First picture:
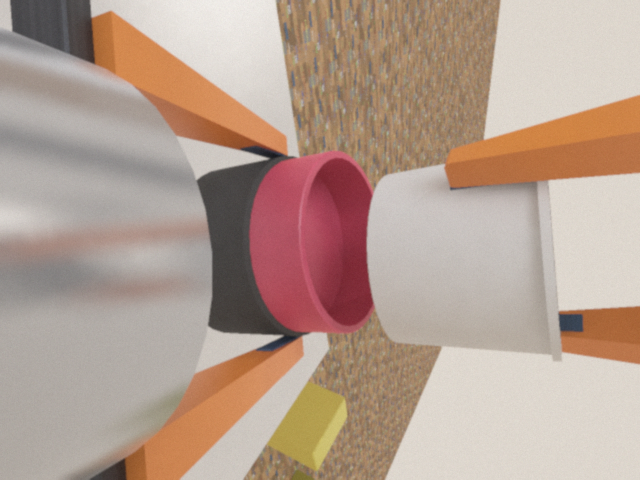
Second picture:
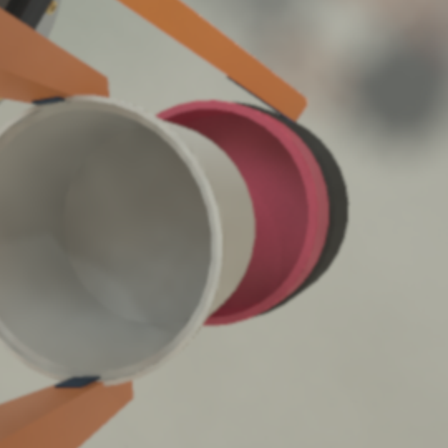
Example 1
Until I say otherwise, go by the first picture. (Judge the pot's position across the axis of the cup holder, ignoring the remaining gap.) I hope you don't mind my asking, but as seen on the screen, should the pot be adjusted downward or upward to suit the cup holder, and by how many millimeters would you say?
Upward, 6 mm
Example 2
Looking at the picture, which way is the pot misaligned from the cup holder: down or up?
Down
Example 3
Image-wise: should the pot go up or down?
Up
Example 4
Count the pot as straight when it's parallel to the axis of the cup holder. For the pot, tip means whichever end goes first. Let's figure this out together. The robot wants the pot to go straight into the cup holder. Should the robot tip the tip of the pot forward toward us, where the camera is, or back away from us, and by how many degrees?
Back away from us, 3 degrees.
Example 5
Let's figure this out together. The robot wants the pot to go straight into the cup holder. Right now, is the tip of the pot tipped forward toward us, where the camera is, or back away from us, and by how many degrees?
Forward toward us, 3 degrees.
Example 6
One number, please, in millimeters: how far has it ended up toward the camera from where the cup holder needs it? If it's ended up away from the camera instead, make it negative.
+4 mm
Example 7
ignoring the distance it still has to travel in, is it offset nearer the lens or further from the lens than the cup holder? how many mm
nearer the lens, 4 mm
